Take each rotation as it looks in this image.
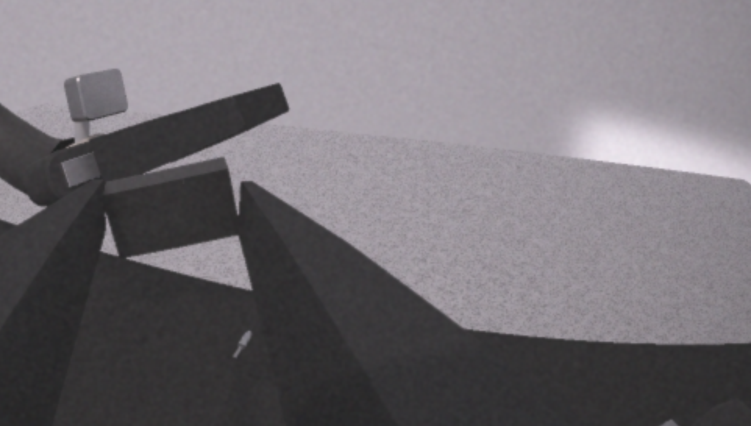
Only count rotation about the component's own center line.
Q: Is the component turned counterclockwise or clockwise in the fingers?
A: Counterclockwise
